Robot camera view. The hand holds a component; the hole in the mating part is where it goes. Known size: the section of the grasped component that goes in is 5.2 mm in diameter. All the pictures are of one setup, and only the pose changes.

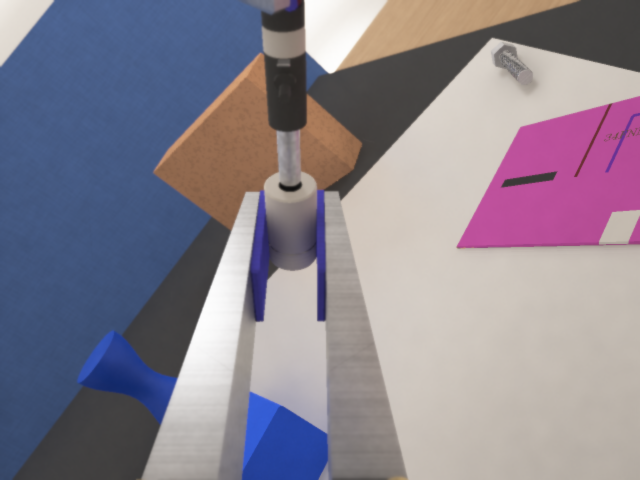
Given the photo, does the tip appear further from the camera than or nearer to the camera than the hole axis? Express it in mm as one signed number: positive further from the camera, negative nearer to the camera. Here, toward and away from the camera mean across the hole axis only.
0.0

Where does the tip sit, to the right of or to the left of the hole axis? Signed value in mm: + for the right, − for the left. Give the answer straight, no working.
0.0

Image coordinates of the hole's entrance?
[290, 184]

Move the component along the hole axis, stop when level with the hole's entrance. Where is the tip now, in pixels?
[290, 184]

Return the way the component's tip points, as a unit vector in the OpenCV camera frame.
[0.00, 0.73, 0.68]

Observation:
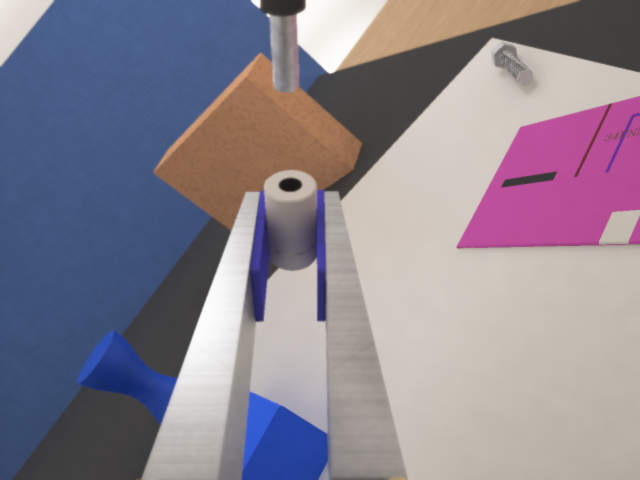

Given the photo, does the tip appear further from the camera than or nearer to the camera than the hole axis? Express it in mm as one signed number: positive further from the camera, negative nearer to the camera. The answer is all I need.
-5.0

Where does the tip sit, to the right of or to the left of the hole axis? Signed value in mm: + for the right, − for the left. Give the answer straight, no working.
0.0

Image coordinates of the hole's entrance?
[290, 184]

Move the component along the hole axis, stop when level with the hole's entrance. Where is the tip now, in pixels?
[291, 197]

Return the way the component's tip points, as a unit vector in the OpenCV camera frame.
[0.00, 0.73, 0.68]

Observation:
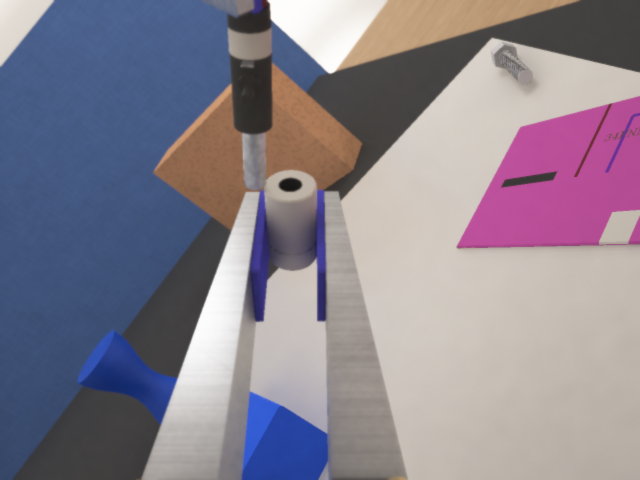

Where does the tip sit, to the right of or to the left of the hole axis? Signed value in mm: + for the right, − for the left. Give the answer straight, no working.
-8.4

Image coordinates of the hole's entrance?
[290, 184]

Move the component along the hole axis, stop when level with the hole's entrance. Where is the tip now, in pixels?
[255, 186]

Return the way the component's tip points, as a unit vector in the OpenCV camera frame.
[-0.04, 0.76, 0.65]

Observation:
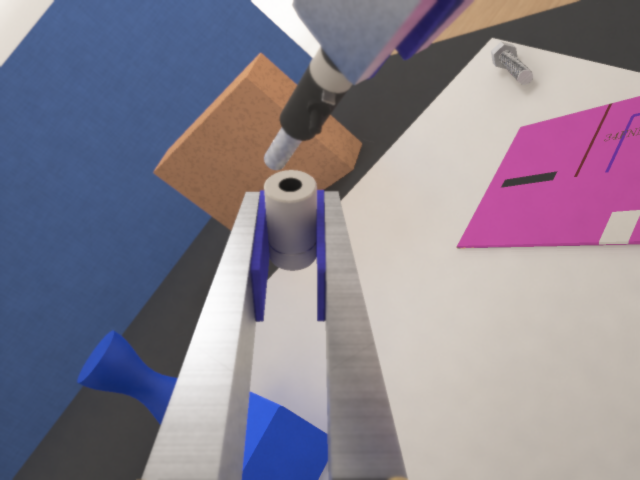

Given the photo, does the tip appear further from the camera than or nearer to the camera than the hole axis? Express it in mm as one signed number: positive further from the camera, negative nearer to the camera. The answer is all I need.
-0.6

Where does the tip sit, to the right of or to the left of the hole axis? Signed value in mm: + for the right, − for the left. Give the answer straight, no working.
-3.5

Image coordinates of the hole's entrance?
[290, 184]

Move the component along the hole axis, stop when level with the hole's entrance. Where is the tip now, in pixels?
[276, 187]

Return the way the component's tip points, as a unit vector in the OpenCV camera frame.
[-0.38, 0.38, 0.84]

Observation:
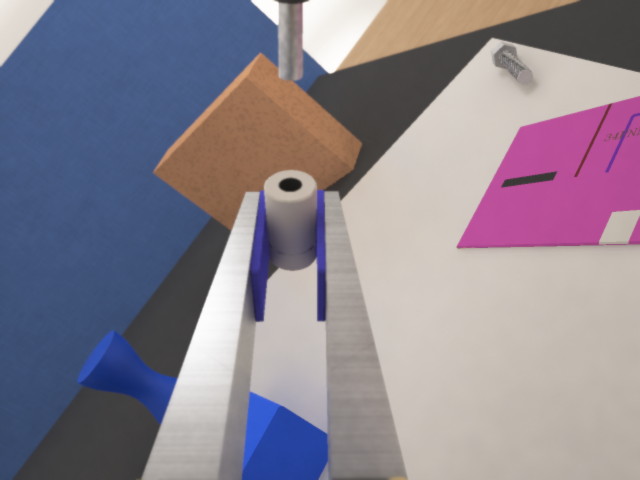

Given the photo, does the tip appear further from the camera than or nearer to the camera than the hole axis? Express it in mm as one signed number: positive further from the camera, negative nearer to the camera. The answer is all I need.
4.4

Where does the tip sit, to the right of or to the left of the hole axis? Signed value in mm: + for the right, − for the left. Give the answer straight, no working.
1.0

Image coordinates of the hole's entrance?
[290, 184]

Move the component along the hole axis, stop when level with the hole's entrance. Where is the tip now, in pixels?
[294, 173]

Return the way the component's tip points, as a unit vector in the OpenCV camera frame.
[-0.03, 0.82, 0.57]

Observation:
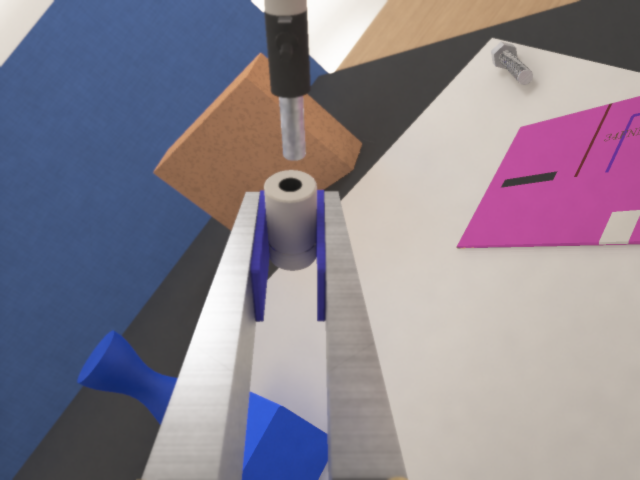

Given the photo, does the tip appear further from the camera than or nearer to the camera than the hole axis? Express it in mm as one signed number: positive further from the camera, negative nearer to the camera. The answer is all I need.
-0.4

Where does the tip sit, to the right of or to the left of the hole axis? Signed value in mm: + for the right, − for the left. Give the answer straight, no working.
1.3

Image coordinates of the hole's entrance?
[290, 184]

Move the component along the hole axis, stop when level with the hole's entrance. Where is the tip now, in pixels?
[295, 185]

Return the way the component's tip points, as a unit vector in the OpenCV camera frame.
[0.03, 0.78, 0.62]

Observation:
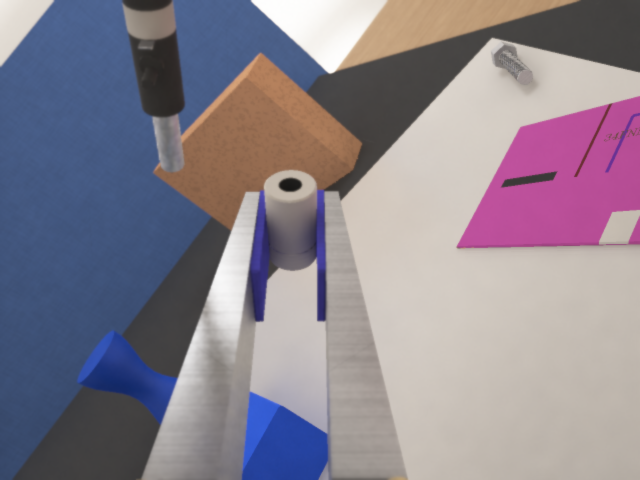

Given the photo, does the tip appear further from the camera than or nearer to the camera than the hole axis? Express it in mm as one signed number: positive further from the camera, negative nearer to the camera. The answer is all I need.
-0.8

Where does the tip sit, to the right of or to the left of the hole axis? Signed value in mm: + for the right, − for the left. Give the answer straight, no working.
-26.5

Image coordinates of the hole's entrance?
[290, 184]

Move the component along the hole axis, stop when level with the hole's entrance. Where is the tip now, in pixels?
[179, 198]

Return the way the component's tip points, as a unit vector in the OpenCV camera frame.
[-0.07, 0.67, 0.74]

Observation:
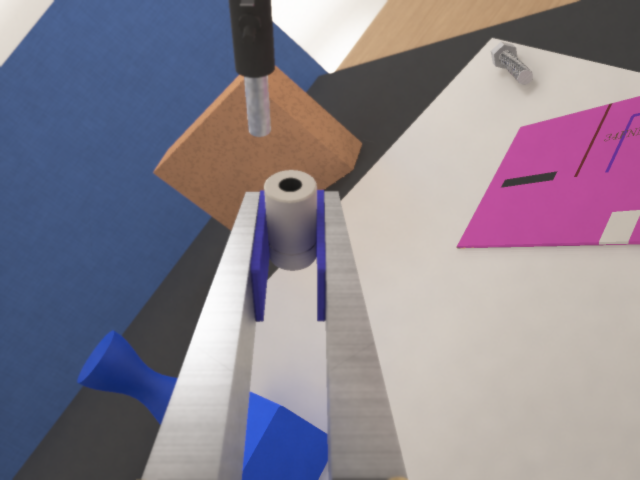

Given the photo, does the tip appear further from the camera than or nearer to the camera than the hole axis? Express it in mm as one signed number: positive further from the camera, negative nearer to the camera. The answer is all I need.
6.4

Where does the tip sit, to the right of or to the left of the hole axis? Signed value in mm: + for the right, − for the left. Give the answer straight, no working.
-6.5

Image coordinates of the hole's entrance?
[290, 184]

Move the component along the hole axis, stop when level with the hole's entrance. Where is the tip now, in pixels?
[263, 170]

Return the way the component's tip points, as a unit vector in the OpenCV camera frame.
[-0.01, 0.71, 0.70]
